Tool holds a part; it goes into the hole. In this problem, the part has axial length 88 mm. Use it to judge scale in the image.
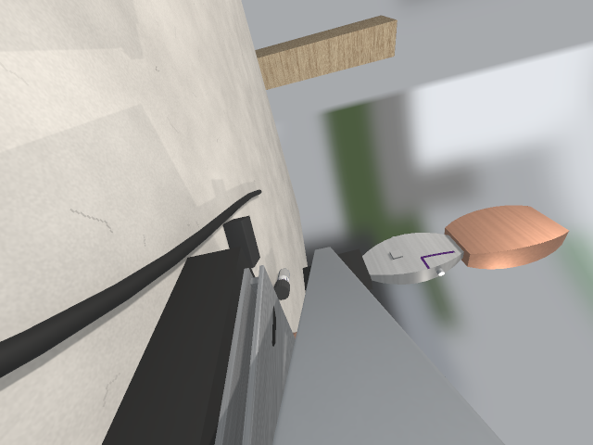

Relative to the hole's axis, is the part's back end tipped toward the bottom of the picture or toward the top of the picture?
up
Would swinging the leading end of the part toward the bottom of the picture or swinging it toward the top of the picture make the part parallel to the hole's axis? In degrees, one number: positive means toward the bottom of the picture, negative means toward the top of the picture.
-2
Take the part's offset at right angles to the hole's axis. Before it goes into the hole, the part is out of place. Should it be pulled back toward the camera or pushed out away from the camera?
Pulled back
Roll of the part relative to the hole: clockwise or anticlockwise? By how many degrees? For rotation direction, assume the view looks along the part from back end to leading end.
anticlockwise, 1°
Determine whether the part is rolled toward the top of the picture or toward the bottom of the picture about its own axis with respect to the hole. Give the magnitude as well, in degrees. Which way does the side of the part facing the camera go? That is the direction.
down, 1°
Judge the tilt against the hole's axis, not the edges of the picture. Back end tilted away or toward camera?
toward
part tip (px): (304, 282)
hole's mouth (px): (274, 326)
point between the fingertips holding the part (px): (327, 272)
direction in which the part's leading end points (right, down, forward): [-0.96, 0.26, 0.11]
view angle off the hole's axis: 76°
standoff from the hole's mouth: 13.0 mm
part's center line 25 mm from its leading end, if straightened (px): (368, 270)
